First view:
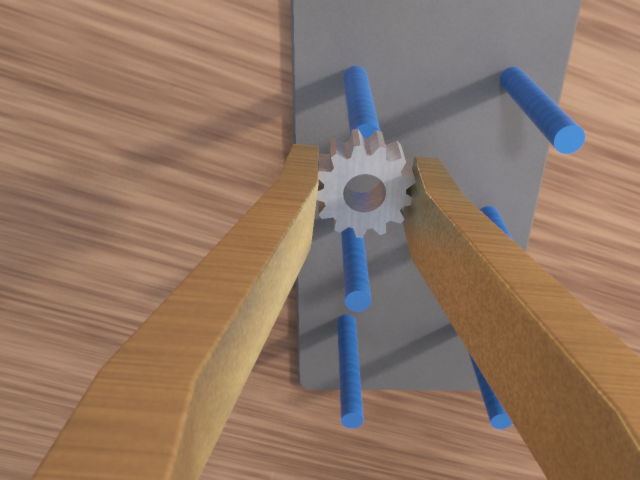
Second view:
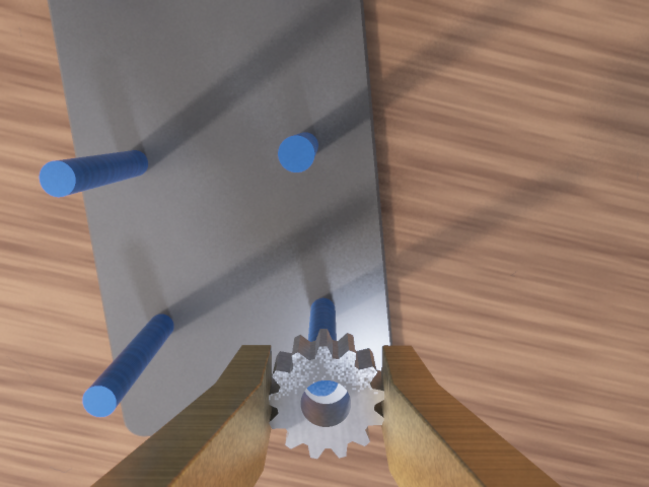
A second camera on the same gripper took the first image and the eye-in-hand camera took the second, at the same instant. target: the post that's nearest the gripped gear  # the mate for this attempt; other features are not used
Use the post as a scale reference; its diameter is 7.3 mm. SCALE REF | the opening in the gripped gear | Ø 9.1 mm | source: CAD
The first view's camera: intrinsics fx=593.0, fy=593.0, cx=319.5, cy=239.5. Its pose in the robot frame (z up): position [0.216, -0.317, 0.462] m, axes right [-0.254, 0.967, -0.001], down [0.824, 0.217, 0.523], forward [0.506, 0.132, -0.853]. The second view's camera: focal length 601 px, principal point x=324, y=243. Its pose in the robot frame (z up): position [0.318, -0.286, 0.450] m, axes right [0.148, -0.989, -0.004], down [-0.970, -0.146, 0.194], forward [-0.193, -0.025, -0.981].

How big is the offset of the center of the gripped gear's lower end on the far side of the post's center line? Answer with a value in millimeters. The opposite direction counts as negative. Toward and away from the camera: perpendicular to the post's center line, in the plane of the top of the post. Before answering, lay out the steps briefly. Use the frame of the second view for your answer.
The second view: leading end at x=325, y=382, post at x=321, y=380
The first view: leading end at x=361, y=174, post at x=366, y=138
Let g be the gap along the axis, d the offset away from the second view's camera, and s the offset to the right in the second view
s ≈ 0.9 mm
In the second view it looks 0.3 mm out along the axis: 0.41 g + 0.91 d - 0.01 s = 0.3
In the first view it looks 7.8 mm out along the axis: 0.38 g - 0.88 d - 0.29 s = 7.8
Solving: g = 10.8 mm, d = -4.5 mm
Answer: -4.5

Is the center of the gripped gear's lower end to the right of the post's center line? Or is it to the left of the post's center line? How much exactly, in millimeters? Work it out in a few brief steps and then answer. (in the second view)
Leading end at x=325, y=382, post at x=321, y=380
Gap along the axis ≈ 10.8 mm
Pushed straight on, it lands at x=326, y=360
Its miss has a component of 4.3 px to the right
Scale that way ≈ 4.67 px/mm
Offset = 4.3 / 4.67 = 0.9 mm
Answer: 0.9 mm right
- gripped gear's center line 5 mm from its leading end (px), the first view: x=363, y=184
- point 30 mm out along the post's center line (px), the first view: x=376, y=196
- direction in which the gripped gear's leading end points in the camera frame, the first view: [0.00, -0.52, 0.85]
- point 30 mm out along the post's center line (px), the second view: x=319, y=456
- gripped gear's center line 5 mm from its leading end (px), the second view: x=325, y=393
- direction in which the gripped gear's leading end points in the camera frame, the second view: [0.00, -0.19, 0.98]
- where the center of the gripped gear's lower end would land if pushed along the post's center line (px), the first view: x=359, y=155
